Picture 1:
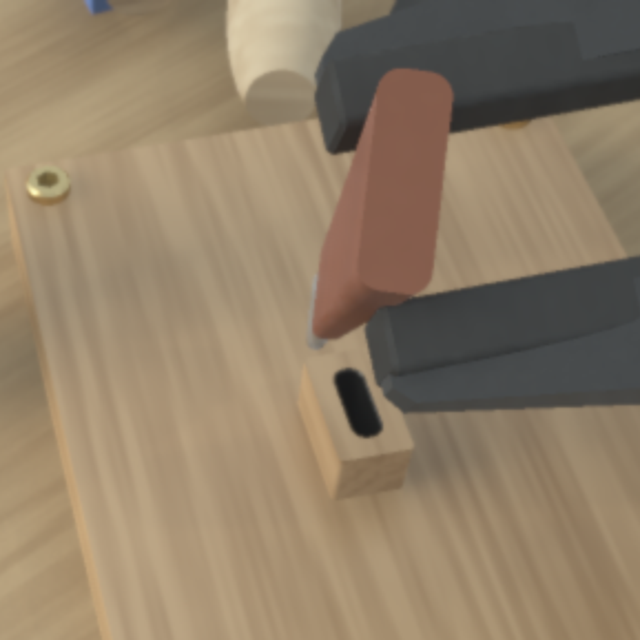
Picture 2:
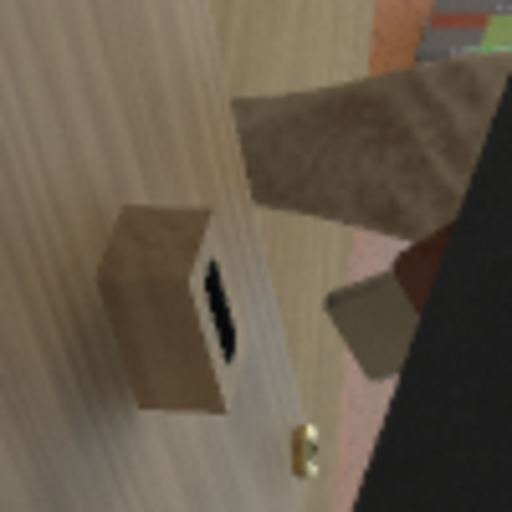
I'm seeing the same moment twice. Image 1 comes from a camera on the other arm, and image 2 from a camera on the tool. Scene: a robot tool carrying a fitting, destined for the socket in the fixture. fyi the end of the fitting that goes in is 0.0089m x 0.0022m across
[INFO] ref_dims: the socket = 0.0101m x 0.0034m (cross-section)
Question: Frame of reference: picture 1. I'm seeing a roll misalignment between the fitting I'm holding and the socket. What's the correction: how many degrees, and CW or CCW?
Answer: 19° CCW
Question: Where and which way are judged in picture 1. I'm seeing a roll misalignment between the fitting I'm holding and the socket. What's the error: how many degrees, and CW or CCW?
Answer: 19° CW
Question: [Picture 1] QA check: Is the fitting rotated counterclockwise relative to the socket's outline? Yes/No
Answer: No
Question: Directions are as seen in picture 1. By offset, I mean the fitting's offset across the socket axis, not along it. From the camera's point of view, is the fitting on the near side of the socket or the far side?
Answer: The far side.
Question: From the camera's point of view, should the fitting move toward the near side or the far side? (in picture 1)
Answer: Toward the near side.
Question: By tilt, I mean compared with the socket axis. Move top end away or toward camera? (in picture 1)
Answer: away
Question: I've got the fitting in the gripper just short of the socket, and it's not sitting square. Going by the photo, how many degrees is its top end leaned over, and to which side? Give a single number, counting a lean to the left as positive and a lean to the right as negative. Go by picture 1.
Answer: -9°
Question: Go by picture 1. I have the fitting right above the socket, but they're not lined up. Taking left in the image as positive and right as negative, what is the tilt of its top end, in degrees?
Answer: -9°
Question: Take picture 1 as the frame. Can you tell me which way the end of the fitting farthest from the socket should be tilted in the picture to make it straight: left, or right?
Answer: Left
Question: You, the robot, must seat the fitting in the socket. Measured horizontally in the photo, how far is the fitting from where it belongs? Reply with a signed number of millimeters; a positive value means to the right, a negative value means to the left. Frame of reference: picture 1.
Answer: -6.2 mm
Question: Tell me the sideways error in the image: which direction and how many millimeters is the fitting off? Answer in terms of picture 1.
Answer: Left, 6.2 mm
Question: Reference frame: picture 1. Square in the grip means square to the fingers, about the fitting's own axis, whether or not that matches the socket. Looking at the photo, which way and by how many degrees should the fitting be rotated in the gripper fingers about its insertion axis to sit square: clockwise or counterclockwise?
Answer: counterclockwise, 19°
